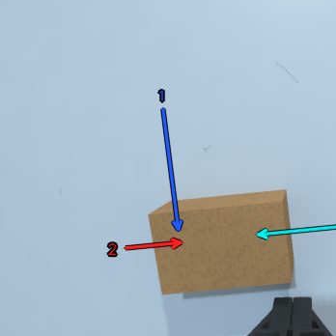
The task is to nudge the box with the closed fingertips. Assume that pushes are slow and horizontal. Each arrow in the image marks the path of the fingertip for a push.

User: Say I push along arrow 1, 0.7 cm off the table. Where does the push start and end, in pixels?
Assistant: From (163, 109) to (178, 229)

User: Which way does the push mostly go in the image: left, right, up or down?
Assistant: down

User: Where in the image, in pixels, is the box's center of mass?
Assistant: (227, 239)

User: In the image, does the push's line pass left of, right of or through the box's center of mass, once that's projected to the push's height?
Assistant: Left of it

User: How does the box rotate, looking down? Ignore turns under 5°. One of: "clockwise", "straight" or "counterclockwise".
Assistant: counterclockwise
